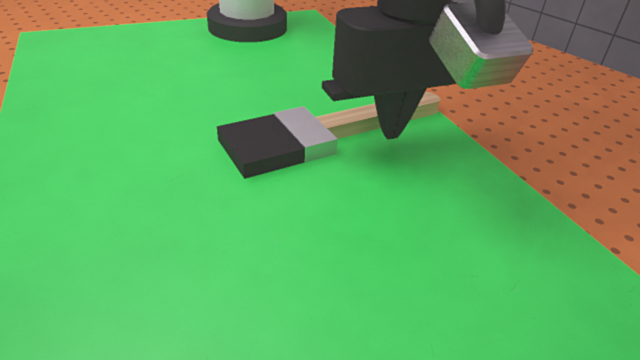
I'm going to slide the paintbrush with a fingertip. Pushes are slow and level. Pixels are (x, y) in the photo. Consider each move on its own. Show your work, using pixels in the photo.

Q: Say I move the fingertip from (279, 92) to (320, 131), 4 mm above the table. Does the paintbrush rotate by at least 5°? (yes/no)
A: Center of mass: (319, 129)
Looking along the push, its line passes 1 mm left of the center of mass.
That leaves almost no lever to turn it.
Answer: no

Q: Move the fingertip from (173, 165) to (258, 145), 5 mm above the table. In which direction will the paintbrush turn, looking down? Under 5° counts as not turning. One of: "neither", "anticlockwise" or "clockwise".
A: Center of mass: (319, 129)
The line of the push goes through the center of mass.
That leaves almost no lever to turn it.
Answer: neither

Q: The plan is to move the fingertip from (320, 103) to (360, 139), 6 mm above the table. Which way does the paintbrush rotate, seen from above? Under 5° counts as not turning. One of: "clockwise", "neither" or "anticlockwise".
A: Center of mass: (319, 129)
Looking along the push, its line passes 21 mm left of the center of mass.
Pushing on the left turns it clockwise.
Answer: clockwise

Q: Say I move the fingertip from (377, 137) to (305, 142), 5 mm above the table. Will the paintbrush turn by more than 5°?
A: Center of mass: (319, 129)
Looking along the push, its line passes 15 mm left of the center of mass.
Pushing on the left turns it clockwise.
Answer: Yes

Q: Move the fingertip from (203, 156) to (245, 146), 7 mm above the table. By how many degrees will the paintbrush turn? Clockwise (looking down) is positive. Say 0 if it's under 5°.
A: Center of mass: (319, 129)
The line of the push goes through the center of mass.
That leaves almost no lever to turn it.
Answer: 0
